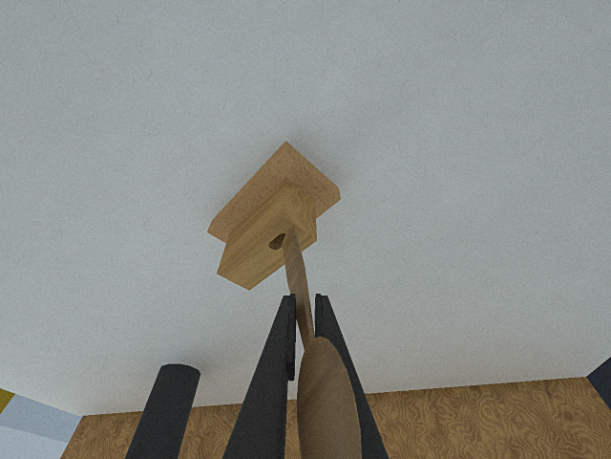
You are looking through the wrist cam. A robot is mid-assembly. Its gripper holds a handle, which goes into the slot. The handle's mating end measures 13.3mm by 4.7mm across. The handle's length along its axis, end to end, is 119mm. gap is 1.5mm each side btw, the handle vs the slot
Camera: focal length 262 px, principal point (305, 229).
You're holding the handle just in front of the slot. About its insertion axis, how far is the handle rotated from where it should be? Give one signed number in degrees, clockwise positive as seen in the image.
-17°
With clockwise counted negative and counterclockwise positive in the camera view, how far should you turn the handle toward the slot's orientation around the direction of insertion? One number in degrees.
-17°
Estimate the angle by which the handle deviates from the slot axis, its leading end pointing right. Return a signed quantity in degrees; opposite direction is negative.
-7
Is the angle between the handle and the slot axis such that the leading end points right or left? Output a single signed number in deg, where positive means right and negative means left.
-7
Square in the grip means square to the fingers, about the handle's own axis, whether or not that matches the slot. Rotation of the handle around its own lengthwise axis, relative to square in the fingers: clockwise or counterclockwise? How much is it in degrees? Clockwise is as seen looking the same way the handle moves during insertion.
Clockwise, 25°
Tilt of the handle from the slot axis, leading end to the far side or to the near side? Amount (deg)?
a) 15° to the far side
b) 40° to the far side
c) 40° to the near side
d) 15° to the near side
a
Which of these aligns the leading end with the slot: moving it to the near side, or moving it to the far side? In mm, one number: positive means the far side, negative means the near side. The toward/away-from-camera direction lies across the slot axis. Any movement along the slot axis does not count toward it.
8.0
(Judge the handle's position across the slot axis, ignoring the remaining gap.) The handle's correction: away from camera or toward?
Away from the camera.
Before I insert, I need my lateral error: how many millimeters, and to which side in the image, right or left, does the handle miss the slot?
5.0 mm, right
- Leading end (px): (288, 234)
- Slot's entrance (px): (279, 241)
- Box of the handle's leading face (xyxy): [284, 228, 292, 240]
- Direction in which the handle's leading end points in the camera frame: [-0.15, -0.45, 0.88]
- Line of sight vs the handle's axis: 28°
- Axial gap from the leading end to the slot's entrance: 1.3 mm
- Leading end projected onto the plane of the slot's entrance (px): (288, 233)
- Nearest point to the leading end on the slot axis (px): (279, 243)
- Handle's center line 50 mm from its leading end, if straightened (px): (282, 309)
